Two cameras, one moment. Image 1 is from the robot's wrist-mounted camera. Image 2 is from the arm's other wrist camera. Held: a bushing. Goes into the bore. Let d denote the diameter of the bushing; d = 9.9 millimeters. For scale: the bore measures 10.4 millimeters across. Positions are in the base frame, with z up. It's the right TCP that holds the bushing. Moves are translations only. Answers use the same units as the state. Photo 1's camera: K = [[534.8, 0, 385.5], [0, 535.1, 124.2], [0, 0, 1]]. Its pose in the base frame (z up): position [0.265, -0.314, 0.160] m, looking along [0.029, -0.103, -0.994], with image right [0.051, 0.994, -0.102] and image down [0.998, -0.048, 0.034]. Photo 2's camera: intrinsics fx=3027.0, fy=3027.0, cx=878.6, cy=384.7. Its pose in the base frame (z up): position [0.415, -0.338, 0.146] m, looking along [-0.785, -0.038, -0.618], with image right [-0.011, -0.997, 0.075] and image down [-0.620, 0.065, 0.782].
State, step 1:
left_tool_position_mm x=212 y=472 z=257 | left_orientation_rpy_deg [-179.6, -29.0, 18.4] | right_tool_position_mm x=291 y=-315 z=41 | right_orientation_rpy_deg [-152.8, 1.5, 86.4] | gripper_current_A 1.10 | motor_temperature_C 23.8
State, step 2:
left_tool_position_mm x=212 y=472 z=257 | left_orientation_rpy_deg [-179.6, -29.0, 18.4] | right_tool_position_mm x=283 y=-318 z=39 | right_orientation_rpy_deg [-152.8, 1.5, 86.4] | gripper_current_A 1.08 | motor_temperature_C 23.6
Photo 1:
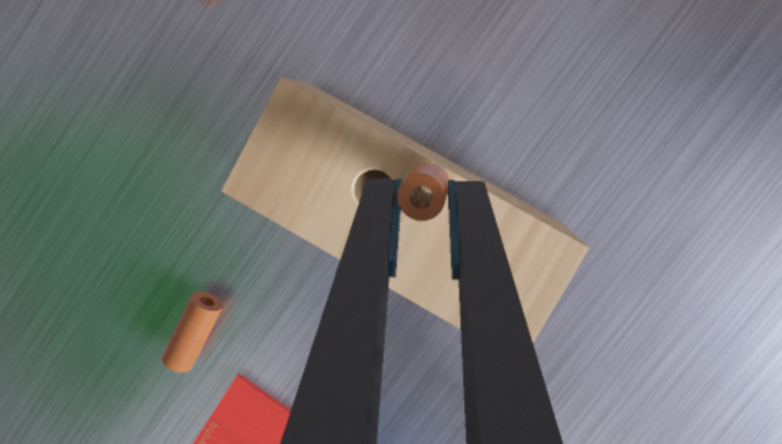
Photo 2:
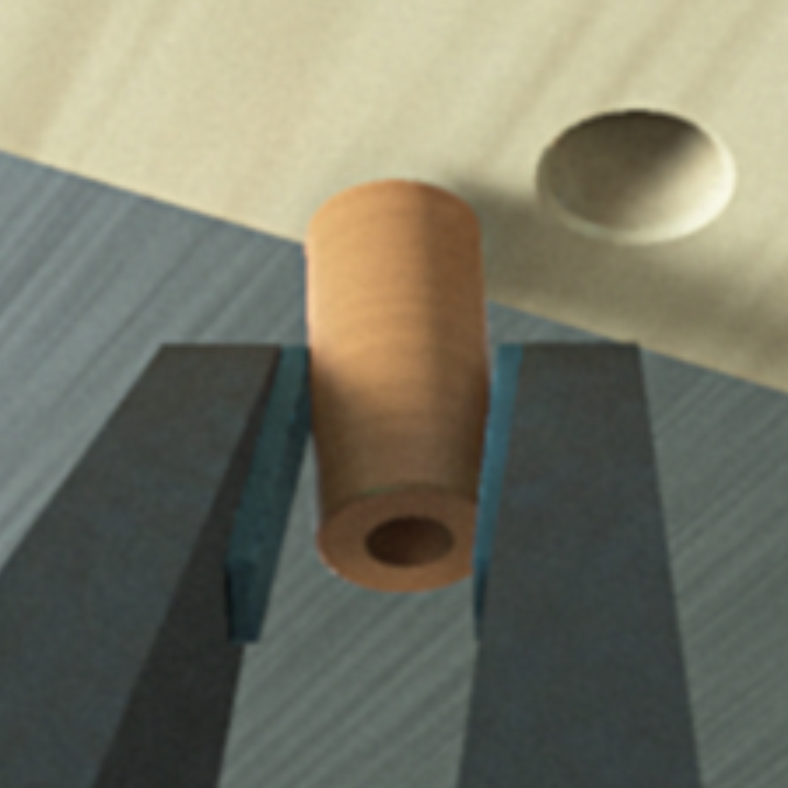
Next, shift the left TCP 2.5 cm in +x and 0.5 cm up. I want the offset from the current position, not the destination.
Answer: x=25 y=0 z=5
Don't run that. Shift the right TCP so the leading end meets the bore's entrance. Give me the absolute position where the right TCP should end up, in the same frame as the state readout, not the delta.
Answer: x=285 y=-332 z=37
